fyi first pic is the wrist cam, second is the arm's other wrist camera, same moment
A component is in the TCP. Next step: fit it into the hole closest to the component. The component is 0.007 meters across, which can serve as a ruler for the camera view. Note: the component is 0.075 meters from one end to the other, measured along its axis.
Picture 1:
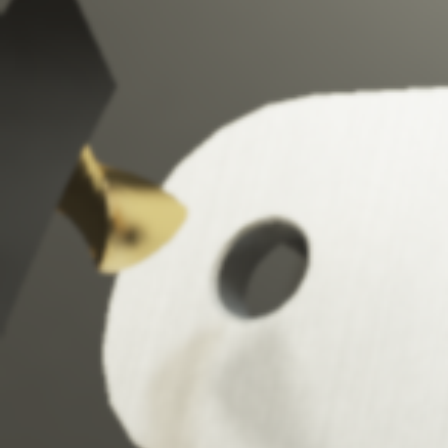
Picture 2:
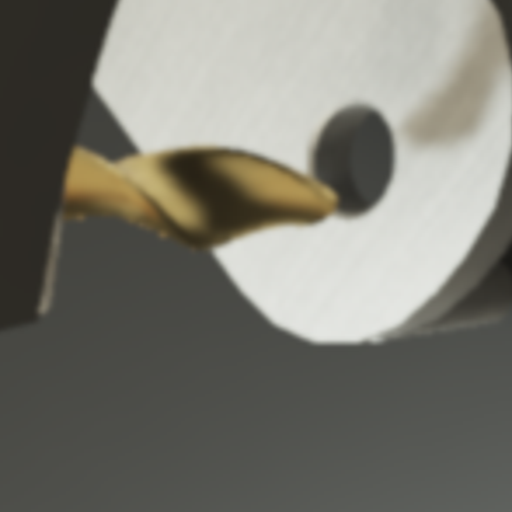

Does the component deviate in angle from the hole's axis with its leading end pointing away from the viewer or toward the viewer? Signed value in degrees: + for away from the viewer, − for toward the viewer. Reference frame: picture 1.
+8
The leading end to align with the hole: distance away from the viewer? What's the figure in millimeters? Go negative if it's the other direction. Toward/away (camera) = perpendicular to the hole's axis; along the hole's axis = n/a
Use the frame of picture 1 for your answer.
-4
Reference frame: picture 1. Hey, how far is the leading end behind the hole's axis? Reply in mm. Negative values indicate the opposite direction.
+4
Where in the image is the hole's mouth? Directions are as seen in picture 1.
(260, 268)
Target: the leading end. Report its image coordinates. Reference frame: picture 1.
(146, 238)
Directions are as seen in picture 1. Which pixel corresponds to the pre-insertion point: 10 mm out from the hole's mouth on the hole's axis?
(184, 226)
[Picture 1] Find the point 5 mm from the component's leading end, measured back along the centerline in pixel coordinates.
(112, 216)
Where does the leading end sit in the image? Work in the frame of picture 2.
(302, 204)
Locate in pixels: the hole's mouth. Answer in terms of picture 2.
(350, 159)
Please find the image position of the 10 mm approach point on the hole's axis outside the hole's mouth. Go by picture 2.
(254, 167)
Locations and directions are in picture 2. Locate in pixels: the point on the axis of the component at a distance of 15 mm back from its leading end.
(133, 193)
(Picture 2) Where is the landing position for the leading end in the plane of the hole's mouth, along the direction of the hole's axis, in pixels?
(382, 197)
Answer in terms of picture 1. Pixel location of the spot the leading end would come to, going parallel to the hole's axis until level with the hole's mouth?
(212, 272)
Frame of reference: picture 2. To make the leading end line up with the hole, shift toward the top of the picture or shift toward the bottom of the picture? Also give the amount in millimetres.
Up, 3 mm
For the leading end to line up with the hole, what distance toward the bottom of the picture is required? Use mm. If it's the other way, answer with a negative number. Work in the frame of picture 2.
-3
